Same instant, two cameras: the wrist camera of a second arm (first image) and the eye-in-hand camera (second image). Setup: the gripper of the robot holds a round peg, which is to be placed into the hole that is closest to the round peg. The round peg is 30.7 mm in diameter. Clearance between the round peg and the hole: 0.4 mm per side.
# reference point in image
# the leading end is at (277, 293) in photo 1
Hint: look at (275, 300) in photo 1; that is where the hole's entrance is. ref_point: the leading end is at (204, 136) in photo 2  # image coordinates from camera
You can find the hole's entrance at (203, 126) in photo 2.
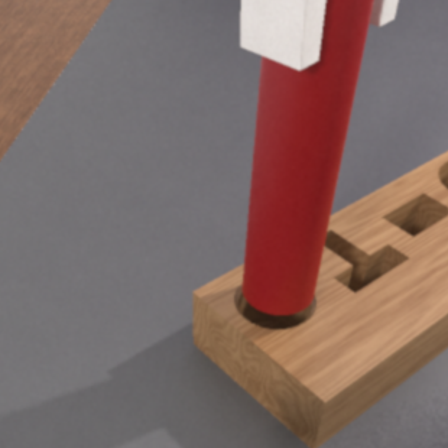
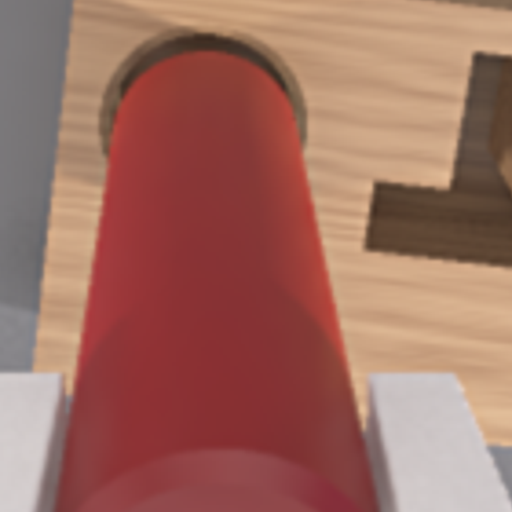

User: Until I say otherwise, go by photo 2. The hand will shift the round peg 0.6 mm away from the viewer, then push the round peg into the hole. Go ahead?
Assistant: Not yet. That move goes the wrong way. Move the round peg 0.6 mm toward the viewer. Then slide it straight in.
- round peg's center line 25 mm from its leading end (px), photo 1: (284, 245)
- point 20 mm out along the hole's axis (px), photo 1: (279, 263)
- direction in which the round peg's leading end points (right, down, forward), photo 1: [-0.04, 0.63, 0.77]
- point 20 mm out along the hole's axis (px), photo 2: (203, 162)
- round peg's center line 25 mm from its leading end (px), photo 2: (206, 187)
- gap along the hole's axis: 4.3 mm
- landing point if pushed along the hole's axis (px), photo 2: (204, 129)
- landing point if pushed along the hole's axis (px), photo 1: (276, 300)
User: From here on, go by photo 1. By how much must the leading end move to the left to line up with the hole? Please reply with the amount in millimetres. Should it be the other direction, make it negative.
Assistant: 0.6
